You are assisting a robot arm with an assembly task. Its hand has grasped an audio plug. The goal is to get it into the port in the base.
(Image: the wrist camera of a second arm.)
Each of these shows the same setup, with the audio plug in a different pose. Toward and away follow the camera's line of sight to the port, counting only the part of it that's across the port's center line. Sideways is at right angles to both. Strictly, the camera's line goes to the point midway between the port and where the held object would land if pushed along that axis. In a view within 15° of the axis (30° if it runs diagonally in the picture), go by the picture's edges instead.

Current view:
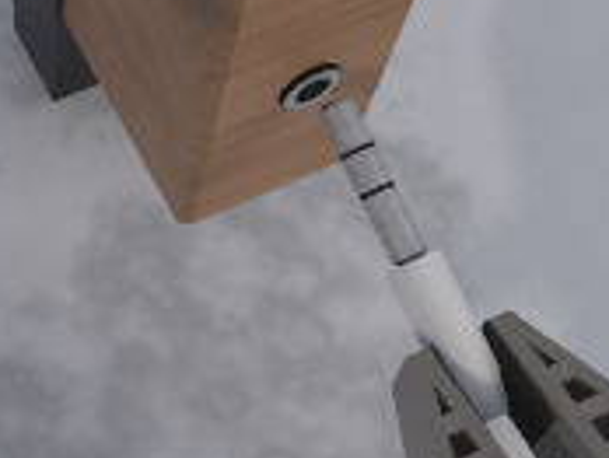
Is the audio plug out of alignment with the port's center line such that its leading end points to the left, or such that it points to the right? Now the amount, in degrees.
6° right
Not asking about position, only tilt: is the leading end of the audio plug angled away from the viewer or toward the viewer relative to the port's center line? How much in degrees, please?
13° toward
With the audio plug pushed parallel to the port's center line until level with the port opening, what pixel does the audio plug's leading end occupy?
[322, 86]

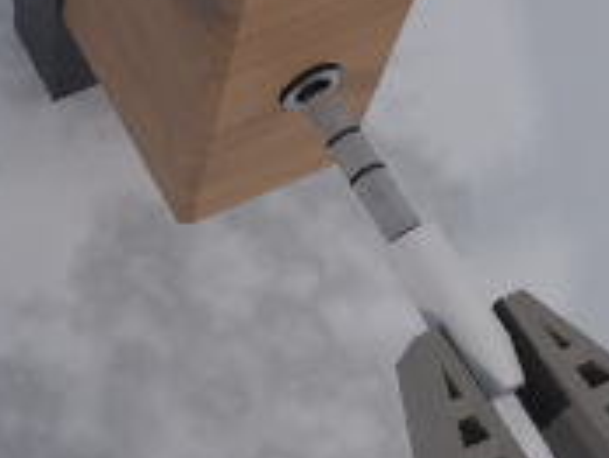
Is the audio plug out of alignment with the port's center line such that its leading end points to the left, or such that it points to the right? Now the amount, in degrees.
0°
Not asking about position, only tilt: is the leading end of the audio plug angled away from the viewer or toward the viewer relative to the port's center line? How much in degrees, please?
0°
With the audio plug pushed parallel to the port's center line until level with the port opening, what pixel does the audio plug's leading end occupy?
[312, 90]

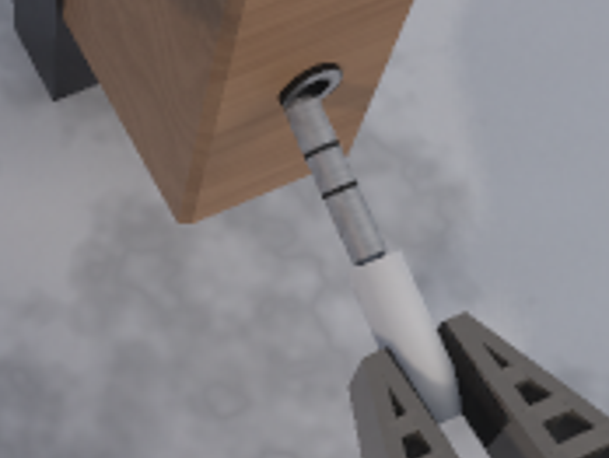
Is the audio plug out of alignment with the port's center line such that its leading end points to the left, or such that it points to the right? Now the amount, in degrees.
8° right
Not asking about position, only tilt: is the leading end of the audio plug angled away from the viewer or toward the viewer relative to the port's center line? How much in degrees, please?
14° toward
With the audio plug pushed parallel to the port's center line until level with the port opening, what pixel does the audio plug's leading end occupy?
[296, 96]

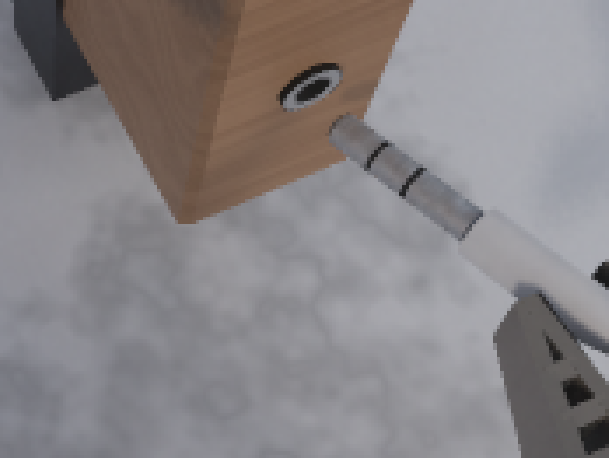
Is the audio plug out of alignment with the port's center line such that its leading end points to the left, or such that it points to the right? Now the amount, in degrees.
19° left
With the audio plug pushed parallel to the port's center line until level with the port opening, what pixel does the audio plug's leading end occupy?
[321, 102]

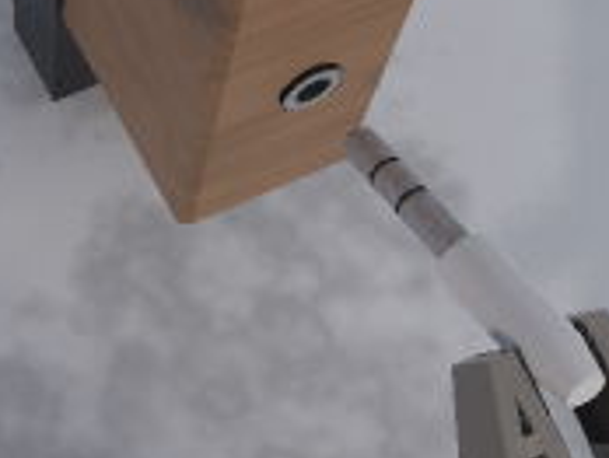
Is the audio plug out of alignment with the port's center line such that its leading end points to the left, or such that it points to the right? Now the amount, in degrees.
8° left
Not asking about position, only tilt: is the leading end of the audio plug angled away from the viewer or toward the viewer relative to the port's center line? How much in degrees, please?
16° away
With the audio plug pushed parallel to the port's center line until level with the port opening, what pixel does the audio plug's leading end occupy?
[321, 86]

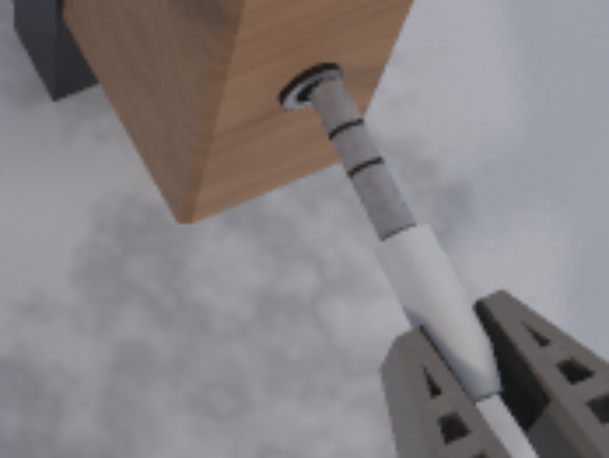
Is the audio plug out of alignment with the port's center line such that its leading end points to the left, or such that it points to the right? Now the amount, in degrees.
6° right
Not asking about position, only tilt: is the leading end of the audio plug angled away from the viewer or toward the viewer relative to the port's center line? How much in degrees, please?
2° toward
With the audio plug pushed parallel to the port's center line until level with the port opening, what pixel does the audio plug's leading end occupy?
[322, 83]

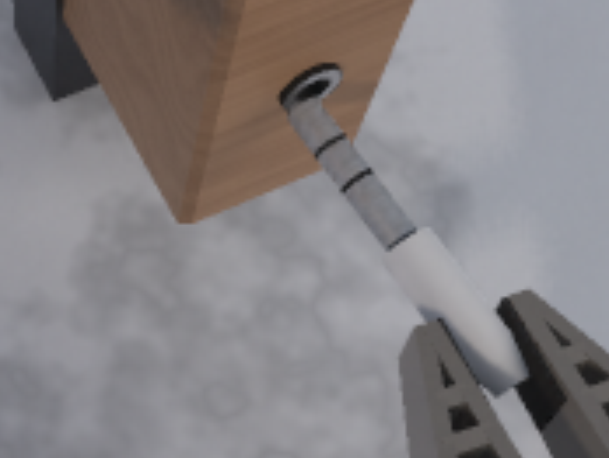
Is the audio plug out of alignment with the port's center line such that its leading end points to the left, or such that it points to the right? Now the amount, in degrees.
5° left
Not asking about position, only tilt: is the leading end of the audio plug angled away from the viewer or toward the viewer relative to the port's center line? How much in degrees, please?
7° toward
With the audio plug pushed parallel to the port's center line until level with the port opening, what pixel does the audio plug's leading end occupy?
[296, 102]

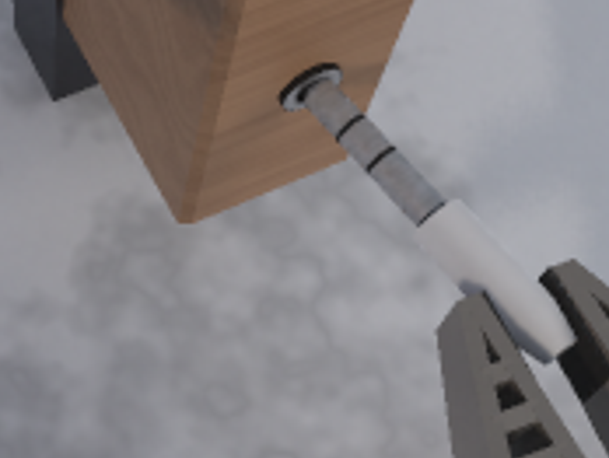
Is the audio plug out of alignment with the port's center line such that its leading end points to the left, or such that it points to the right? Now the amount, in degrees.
10° left
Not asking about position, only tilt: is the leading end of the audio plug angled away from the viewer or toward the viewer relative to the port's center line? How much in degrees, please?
5° toward
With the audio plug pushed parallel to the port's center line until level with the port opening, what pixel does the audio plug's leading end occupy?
[313, 86]
